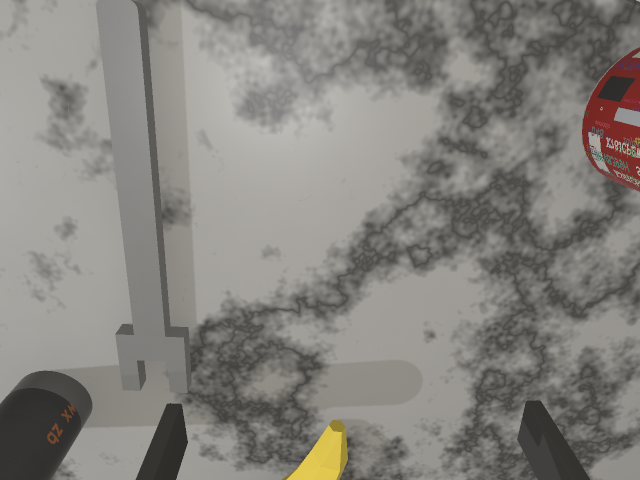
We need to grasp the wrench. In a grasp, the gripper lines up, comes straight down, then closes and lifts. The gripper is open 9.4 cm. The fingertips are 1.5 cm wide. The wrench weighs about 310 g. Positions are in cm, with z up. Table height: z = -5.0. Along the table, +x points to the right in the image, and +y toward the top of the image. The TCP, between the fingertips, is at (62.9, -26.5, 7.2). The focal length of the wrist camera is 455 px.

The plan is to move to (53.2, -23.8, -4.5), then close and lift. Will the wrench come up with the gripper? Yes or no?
Yes

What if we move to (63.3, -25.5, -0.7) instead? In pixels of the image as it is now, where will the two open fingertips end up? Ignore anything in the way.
(238, 262) and (456, 261)

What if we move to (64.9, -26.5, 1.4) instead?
(275, 308) and (509, 307)

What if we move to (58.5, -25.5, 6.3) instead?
(38, 369) and (362, 367)

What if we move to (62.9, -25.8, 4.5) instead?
(203, 341) and (487, 339)
